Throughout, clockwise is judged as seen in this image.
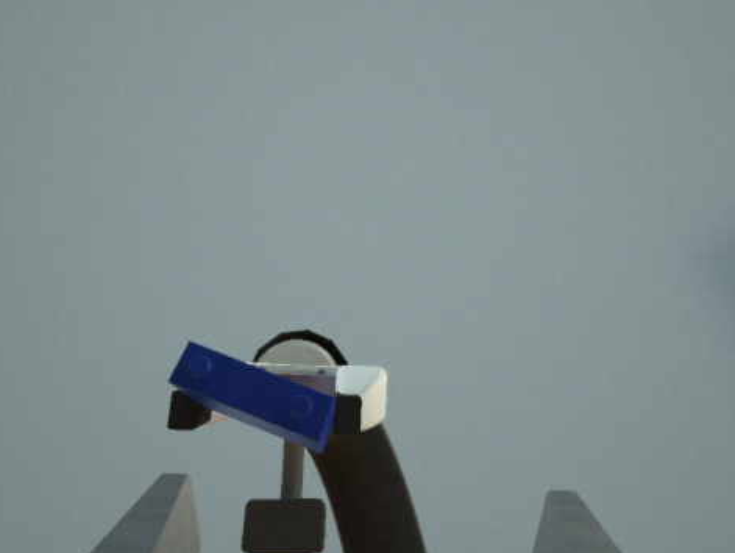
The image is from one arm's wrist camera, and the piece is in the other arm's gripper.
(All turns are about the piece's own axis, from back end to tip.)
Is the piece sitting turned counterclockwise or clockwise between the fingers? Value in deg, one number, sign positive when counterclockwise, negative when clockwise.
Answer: -19

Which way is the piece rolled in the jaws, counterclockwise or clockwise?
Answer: Clockwise
